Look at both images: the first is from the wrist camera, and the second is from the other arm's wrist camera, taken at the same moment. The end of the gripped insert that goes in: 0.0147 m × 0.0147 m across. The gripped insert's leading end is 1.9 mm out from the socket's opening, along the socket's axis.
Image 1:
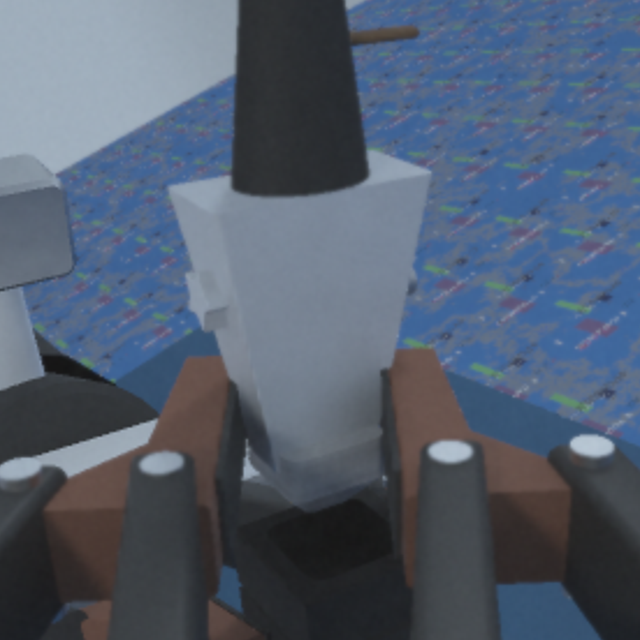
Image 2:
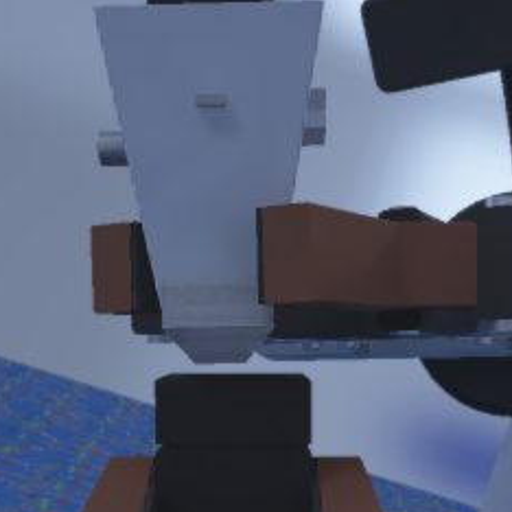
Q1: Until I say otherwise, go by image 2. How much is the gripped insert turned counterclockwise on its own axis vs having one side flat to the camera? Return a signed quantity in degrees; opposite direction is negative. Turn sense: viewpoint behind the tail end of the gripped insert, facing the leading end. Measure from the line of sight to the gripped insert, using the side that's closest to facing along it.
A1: -2.8

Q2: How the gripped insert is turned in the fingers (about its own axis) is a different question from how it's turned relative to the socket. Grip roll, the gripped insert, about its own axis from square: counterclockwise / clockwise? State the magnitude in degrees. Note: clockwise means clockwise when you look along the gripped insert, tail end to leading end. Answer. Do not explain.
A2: Counterclockwise, 29.2°

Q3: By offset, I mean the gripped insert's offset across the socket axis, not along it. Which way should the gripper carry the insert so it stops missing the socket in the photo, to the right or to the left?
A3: It should carry it to the right.

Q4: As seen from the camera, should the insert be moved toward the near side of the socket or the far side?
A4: far

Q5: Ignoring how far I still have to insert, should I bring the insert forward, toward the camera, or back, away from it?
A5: I should bring it back.

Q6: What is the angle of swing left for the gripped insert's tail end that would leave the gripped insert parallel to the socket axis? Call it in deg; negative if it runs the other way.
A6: -1.3

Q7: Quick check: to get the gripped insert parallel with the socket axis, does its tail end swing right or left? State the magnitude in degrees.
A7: Right, 1.3°
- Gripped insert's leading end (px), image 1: [317, 495]
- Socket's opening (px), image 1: [336, 537]
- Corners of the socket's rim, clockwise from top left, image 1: [260, 530], [355, 495], [414, 543], [314, 584]
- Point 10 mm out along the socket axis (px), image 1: [331, 472]
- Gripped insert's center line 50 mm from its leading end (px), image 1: [298, 136]
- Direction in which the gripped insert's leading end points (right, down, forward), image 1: [0.03, 0.89, 0.45]
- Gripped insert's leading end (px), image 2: [220, 363]
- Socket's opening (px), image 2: [235, 375]
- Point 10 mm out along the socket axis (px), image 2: [235, 305]
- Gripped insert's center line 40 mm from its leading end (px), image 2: [212, 60]
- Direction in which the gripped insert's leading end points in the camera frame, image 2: [0.02, 1.00, 0.10]
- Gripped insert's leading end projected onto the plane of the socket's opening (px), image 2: [220, 377]
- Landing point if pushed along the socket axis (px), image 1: [318, 507]

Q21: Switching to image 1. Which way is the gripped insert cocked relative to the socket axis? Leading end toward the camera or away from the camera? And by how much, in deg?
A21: Away, 0.6°

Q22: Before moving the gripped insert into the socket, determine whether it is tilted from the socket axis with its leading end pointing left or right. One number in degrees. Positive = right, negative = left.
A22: -1.8

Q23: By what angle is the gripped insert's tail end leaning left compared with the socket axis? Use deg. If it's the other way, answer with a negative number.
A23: -1.8
